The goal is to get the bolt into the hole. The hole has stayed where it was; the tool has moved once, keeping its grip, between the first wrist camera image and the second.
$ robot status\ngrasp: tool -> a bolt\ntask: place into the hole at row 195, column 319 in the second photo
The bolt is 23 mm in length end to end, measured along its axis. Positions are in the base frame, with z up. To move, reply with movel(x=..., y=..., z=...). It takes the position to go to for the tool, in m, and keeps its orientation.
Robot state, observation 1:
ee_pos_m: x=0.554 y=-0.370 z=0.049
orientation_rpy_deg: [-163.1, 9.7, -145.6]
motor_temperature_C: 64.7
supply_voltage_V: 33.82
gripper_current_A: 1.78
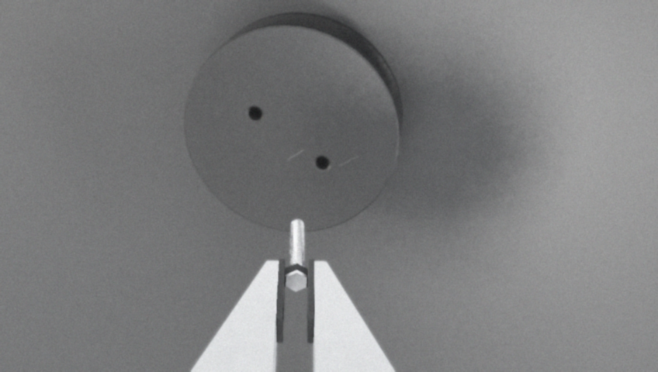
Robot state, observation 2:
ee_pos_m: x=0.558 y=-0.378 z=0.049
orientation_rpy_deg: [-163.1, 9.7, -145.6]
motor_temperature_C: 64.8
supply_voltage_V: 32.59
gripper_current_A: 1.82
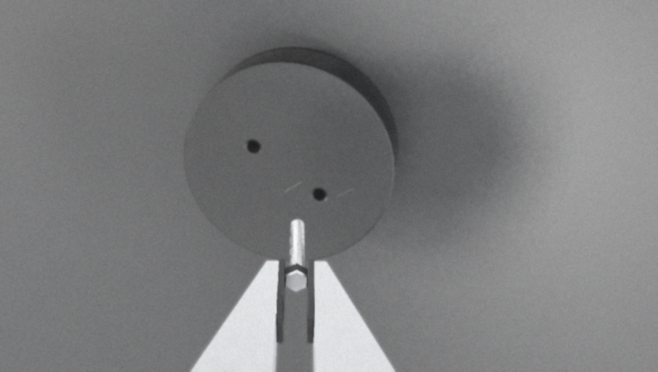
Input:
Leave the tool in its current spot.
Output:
movel(x=0.558, y=-0.378, z=0.049)

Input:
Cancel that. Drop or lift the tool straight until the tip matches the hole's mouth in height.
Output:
movel(x=0.558, y=-0.378, z=0.029)
